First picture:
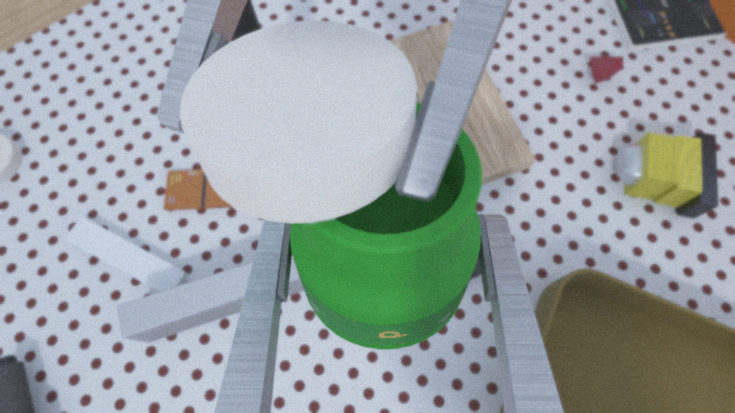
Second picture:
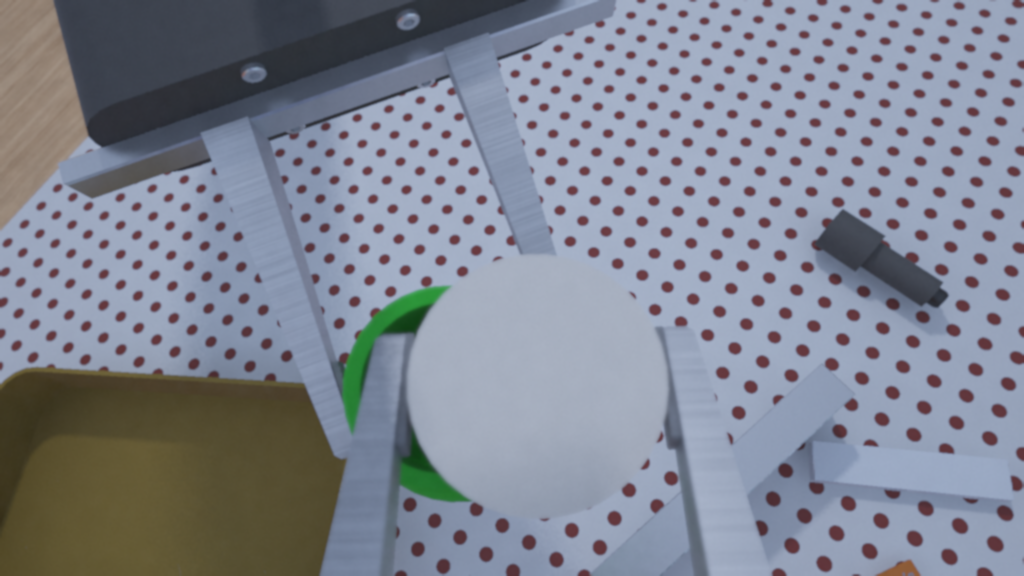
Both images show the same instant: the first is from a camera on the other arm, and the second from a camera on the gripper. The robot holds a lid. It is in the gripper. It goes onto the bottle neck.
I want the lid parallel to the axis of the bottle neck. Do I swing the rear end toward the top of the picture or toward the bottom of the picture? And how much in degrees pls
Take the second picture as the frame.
Up, 3 degrees
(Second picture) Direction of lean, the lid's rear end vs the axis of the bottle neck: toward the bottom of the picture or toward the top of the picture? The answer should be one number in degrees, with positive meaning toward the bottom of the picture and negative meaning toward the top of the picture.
+3
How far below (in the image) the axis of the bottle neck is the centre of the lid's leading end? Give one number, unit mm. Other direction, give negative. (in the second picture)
0
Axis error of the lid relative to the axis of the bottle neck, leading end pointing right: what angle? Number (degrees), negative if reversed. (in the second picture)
-3
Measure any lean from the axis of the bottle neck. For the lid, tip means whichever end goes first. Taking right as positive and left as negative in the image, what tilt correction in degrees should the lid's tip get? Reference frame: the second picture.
3°
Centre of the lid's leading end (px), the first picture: [308, 136]
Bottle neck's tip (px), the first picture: [385, 165]
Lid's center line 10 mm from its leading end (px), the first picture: [299, 94]
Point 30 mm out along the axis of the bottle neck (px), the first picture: [388, 24]
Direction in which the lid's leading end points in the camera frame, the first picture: [0.05, 0.59, 0.80]
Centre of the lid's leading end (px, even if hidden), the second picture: [533, 383]
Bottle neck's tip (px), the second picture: [444, 385]
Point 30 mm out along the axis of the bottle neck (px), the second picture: [414, 368]
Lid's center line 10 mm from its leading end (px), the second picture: [537, 382]
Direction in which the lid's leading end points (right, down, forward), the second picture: [-0.03, 0.17, 0.98]
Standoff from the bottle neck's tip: 2 mm
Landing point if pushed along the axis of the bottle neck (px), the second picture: [533, 384]
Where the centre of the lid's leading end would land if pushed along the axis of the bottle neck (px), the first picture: [310, 143]
